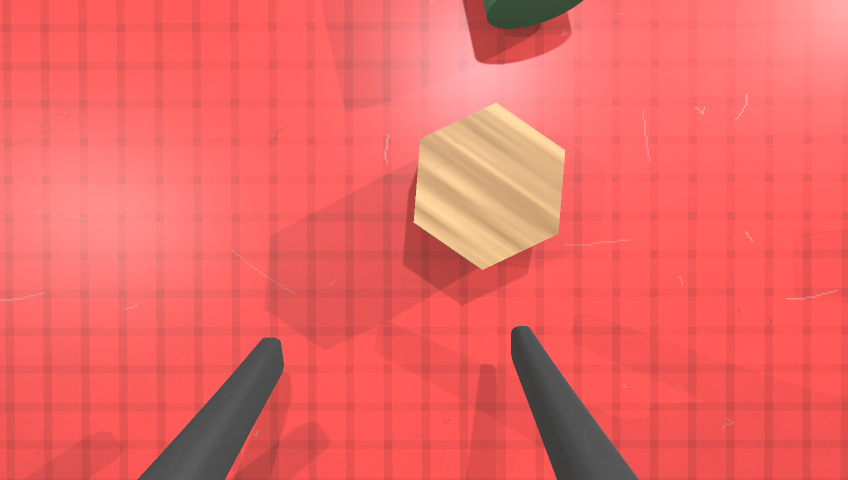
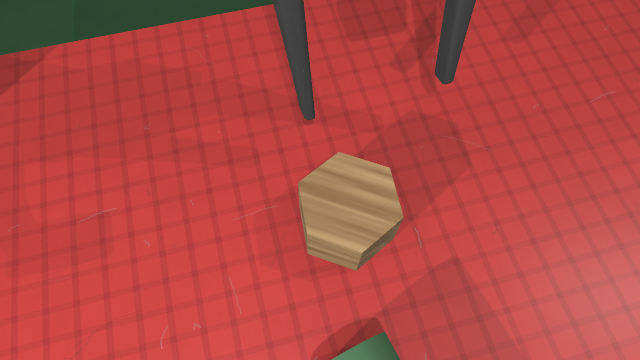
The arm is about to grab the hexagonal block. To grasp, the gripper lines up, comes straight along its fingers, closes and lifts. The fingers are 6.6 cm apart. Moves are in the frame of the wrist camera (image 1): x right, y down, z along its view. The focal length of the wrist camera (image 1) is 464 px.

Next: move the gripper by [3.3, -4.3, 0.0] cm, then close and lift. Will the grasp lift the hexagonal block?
No

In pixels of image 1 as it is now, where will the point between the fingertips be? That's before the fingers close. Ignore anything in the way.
[511, 200]

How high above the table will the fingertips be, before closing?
3.7 cm

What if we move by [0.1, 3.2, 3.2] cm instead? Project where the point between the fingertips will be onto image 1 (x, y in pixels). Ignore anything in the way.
[404, 416]

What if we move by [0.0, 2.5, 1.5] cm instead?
[399, 414]

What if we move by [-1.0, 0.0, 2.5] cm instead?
[371, 331]
